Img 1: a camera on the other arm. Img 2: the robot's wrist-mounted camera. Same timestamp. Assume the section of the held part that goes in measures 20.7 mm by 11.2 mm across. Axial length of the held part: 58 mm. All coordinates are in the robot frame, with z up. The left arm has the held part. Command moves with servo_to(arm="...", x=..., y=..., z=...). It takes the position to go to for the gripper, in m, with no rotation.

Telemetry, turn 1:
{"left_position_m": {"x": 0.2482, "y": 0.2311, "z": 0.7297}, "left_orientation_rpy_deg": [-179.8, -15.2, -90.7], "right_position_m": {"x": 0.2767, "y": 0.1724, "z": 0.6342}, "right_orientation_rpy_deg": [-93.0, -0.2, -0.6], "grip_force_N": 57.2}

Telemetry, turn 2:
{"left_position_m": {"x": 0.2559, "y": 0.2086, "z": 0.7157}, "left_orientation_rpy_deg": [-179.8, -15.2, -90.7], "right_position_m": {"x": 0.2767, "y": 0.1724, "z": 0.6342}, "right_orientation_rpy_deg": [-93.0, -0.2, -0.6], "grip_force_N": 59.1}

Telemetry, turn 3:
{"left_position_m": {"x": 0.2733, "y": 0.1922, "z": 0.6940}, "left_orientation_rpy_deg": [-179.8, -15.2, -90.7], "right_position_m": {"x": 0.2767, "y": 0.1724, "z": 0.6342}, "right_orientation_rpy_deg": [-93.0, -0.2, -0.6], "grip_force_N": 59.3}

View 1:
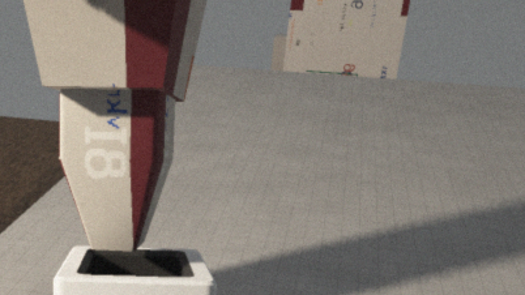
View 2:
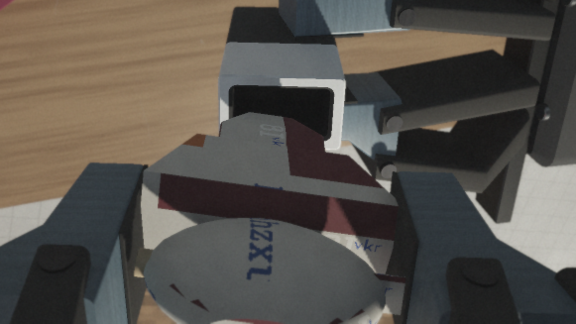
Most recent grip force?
59.3 N

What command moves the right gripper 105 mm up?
servo_to(arm="right", x=0.2767, y=0.1724, z=0.7392)
